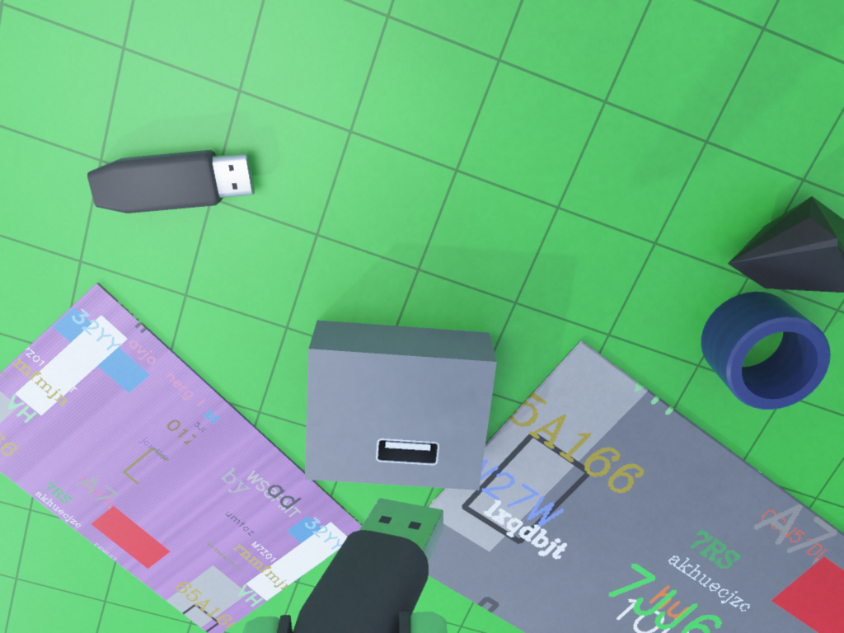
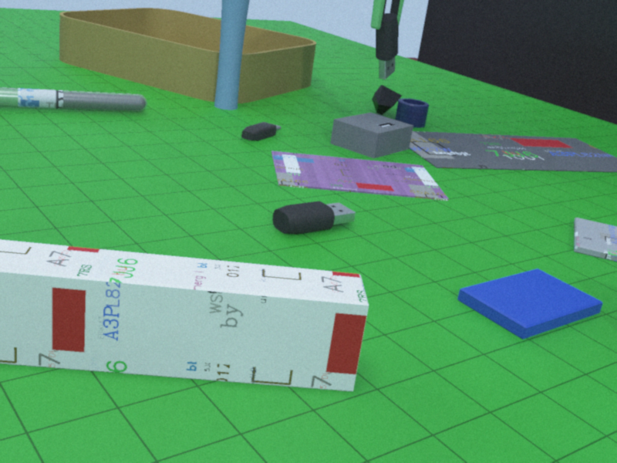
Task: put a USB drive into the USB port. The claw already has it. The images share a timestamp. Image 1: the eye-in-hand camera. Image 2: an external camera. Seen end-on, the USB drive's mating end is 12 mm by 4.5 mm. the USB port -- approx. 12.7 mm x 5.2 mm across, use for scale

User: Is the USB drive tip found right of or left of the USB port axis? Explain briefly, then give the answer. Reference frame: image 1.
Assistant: Tip at x=411, y=513, USB port at x=407, y=451
Gap along the axis ≈ 28.4 mm
Pushed straight in, it lands at x=411, y=428
Its miss has a component of 3.4 px right
Scale that way ≈ 4.69 px/mm
Offset = 3.4 / 4.69 = 0.7 mm
Answer: Right
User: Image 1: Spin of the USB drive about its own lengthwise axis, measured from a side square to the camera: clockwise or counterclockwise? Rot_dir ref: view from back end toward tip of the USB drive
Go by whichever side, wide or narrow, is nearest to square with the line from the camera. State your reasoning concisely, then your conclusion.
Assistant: Across its tip, its midline runs from x=379, y=507 to x=443, y=519
Square to the camera, that would run from x=381, y=496 to x=441, y=530
So it's rolled about 25° counterclockwise
Answer: Counterclockwise
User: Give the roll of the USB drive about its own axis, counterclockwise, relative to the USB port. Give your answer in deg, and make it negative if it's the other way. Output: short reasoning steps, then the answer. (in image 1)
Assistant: Across its tip, its midline runs from x=379, y=507 to x=443, y=519
Matched to the USB port, that would run from x=379, y=504 to x=443, y=522
So it's rolled about 6° counterclockwise
Answer: 6
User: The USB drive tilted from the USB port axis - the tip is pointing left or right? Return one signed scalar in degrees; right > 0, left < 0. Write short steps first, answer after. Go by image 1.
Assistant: Tip at x=411, y=513
20 mm back along its center line: x=368, y=591
If it were straight, that would be at x=411, y=596
The difference has a component of 43.4 px left
At about 6.58 px/mm, that's 43.4 / 6.58 = 6.6 mm
Its back end leans asin(6.6 / 20) = 19° that way, so its tip points right
Answer: 19
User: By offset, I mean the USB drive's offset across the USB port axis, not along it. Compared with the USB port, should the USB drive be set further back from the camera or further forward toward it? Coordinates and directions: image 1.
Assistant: Further back
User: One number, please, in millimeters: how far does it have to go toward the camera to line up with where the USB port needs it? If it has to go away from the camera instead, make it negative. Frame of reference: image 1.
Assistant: -5.7 mm
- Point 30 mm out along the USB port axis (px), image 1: x=407, y=545
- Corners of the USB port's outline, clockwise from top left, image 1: x=378, y=439, x=438, y=443, x=435, y=463, x=377, y=460
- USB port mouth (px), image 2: x=386, y=124
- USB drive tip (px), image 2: x=386, y=74
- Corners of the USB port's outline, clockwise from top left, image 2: x=376, y=125, x=388, y=122, x=395, y=124, x=384, y=127
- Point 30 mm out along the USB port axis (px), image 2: x=395, y=74
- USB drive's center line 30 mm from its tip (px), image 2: x=387, y=25
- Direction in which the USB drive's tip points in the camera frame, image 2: [0.06, 0.78, 0.62]
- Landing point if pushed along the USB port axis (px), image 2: x=378, y=122
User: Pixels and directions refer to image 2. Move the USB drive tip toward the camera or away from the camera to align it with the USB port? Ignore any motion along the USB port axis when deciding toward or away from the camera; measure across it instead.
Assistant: Toward
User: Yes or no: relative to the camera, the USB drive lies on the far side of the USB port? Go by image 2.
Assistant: Yes
